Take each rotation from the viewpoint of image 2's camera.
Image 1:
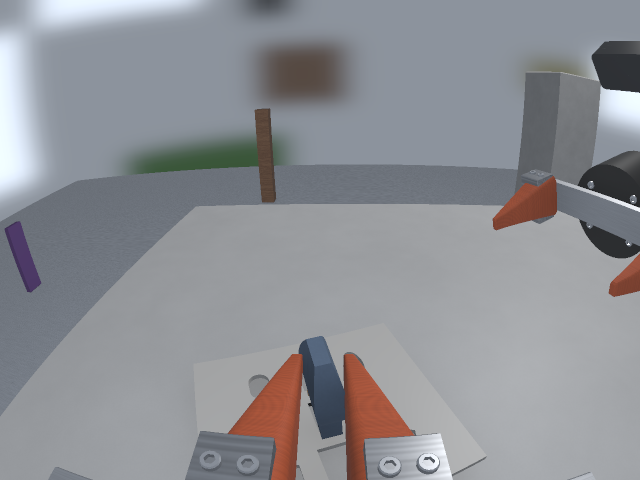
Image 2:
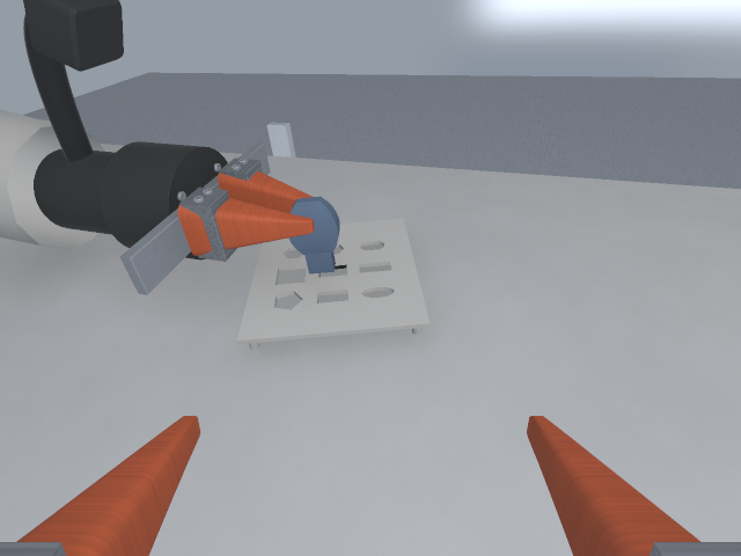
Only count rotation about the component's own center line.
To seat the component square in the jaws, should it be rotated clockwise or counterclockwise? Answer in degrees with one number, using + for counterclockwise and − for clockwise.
-15
